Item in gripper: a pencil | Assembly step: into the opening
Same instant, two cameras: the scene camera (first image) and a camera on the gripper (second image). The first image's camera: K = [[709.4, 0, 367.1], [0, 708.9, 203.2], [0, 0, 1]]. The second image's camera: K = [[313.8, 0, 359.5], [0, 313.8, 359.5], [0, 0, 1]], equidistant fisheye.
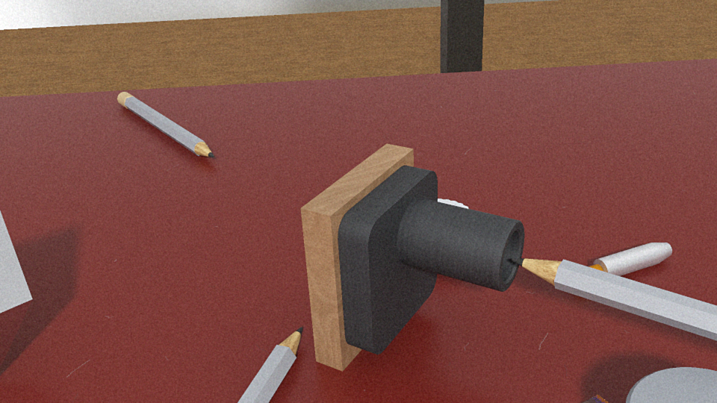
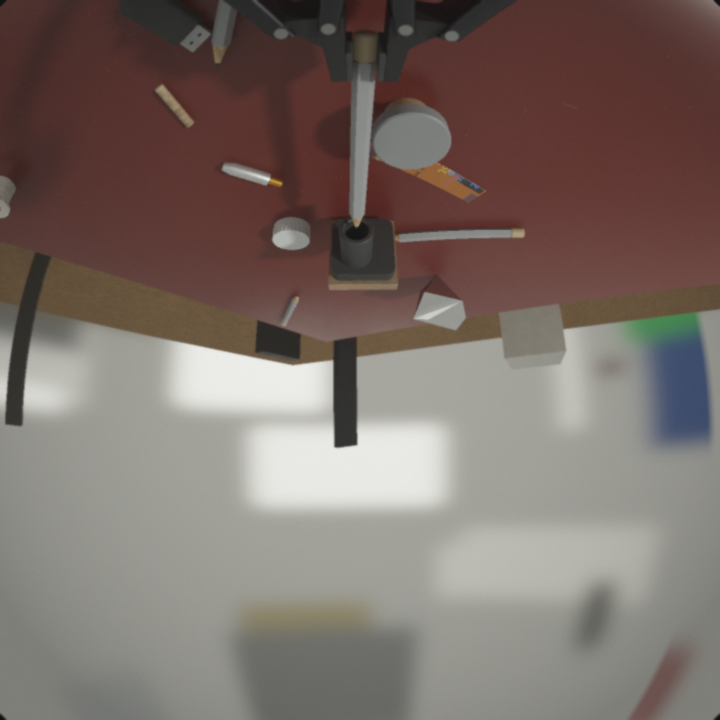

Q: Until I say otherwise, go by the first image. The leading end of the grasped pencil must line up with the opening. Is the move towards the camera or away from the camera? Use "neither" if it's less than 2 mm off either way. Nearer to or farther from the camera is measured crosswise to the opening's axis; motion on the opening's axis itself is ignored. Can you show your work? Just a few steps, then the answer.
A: The first image: leading end at (512, 259), opening at (512, 256)
The second image: leading end at (356, 228), opening at (356, 229)
Let g be the gap along the axis, d the offset away from the first image's camera, and s the offset downward in the first image
s ≈ 0.8 mm
In the first image it looks 0.3 mm out along the axis: 0.96 g + 0.27 d = 0.3
In the second image it looks 0.0 mm across the axis (right is positive): -0.83 d + 0.56 s = 0.0
Solving: g = 0.2 mm, d = 0.5 mm
Final answer: neither

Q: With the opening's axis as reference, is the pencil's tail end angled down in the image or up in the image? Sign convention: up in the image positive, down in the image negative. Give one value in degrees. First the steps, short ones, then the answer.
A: Leading end at (512, 259)
50 mm back along its center line: (673, 309)
If it were straight, that would be at (676, 301)
The difference has a component of 8.6 px down in the image
At about 3.43 px/mm, that's 8.6 / 3.43 = 2.5 mm
Its tail end leans asin(2.5 / 50) = 3° that way, so its leading end points up in the image
Final answer: -3

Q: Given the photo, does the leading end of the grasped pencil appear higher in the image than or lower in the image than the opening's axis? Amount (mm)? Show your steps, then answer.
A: Leading end at (512, 259), opening at (512, 256)
Gap along the axis ≈ 0.2 mm
Pushed straight in, it lands at (511, 259)
Its miss has a component of 2.5 px down in the image
Scale that way ≈ 3.08 px/mm
Offset = 2.5 / 3.08 = 0.8 mm
Final answer: 0.8 mm lower
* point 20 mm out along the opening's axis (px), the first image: (573, 272)
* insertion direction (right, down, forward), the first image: [-0.86, -0.21, 0.47]
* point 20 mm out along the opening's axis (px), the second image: (356, 211)
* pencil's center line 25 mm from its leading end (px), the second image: (357, 204)
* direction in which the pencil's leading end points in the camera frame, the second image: [-0.03, 0.23, 0.97]
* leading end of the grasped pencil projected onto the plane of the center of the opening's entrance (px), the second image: (356, 228)
